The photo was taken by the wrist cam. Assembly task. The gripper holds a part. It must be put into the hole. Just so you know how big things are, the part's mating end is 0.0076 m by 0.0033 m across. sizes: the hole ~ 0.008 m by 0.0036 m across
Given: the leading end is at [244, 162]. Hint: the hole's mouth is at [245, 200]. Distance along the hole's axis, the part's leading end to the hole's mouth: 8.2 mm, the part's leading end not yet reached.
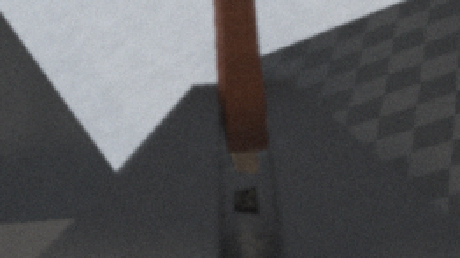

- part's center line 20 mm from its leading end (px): [236, 36]
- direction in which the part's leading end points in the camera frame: [0.08, 0.91, 0.40]
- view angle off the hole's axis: 58°
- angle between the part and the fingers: 95°
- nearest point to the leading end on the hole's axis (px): [242, 154]
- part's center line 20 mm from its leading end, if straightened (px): [236, 38]
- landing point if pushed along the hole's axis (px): [248, 208]

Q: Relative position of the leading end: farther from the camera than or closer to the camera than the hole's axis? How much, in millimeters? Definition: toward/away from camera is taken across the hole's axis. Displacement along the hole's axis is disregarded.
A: closer, 2 mm

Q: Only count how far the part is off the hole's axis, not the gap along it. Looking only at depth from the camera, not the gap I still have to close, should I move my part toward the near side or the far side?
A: Toward the far side.

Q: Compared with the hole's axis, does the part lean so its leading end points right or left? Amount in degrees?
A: 0°

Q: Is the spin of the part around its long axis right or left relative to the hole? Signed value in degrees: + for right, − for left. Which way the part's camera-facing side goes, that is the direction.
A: 6

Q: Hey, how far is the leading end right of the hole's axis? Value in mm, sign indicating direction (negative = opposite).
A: 0
